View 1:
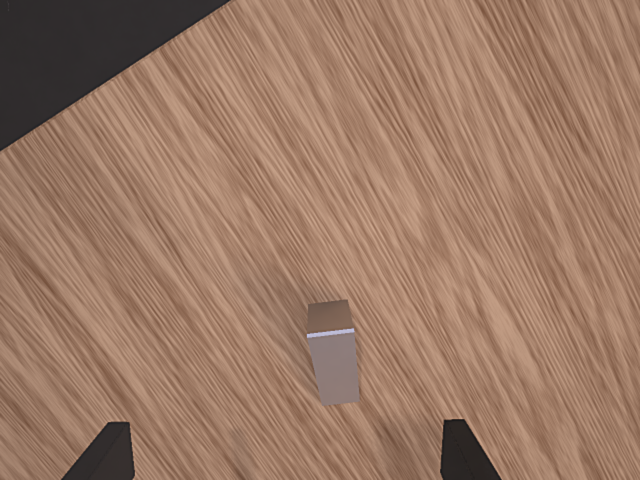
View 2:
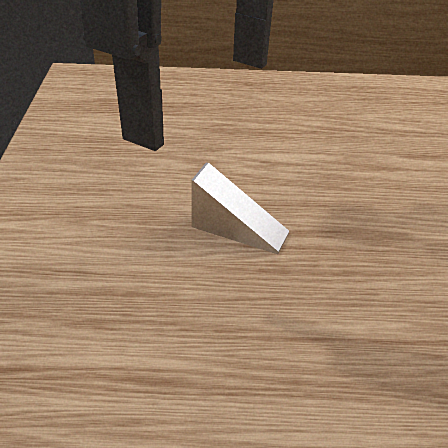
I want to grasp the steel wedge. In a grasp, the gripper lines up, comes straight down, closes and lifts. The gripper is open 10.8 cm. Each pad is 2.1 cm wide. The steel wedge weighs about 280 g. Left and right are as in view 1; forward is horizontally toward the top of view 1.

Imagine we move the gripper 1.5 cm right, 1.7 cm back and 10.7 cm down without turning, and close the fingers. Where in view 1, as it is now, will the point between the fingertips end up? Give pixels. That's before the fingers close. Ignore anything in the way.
(323, 350)

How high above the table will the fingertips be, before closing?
0.3 cm

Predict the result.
It's held firmly, and lifts cleanly.

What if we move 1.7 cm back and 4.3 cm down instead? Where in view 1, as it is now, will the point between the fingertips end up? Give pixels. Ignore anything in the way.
(294, 416)

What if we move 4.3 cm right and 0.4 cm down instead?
(406, 438)
